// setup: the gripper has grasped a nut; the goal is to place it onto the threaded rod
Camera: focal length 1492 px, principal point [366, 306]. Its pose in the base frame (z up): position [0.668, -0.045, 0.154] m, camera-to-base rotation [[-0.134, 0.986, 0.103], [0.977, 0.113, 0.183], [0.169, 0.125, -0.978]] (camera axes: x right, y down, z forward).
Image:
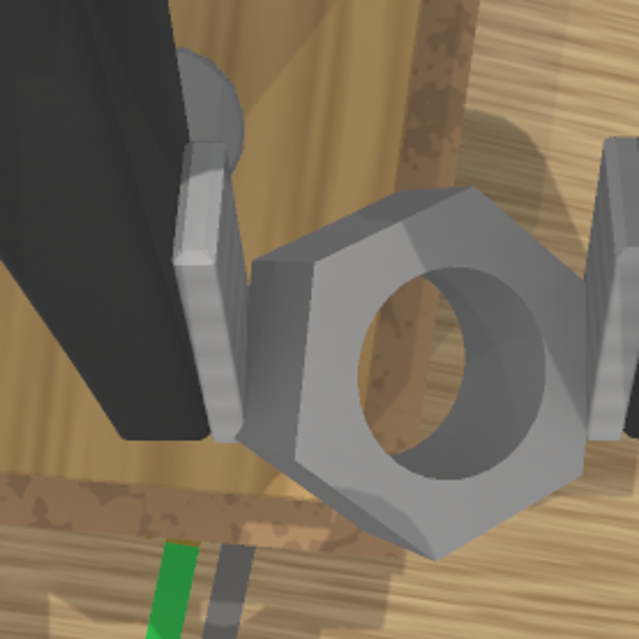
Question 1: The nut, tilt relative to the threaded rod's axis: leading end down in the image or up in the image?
Down
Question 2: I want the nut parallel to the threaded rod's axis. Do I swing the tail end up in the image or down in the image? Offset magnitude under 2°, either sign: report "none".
Down
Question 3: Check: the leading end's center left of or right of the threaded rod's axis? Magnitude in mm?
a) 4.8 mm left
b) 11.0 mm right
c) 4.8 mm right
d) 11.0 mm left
b
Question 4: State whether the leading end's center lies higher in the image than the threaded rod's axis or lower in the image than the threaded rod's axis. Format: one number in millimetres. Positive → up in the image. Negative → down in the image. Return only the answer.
-12.4
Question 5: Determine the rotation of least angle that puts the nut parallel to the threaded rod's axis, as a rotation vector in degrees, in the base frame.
[15, 6, 0]
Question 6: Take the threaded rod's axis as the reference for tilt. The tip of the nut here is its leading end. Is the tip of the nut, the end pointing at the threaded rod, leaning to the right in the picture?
No
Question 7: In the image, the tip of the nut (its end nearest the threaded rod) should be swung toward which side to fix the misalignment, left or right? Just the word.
right
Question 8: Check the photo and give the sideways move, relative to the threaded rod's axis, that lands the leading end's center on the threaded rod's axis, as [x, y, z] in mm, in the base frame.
[-10.8, -12.6, 0.0]
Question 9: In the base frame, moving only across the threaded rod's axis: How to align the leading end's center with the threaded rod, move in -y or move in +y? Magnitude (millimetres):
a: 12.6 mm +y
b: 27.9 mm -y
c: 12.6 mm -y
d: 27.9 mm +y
c
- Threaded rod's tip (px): [163, 129]
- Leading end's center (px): [379, 360]
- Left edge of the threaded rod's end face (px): [79, 129]
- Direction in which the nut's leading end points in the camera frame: [-0.42, -0.04, 0.90]
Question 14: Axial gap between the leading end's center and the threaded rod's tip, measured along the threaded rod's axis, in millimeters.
Unclear when looking along the axis: about 4 to 15 mm. A look from the side would settle it.
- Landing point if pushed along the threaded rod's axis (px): [349, 333]
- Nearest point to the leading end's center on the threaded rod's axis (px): [170, 130]
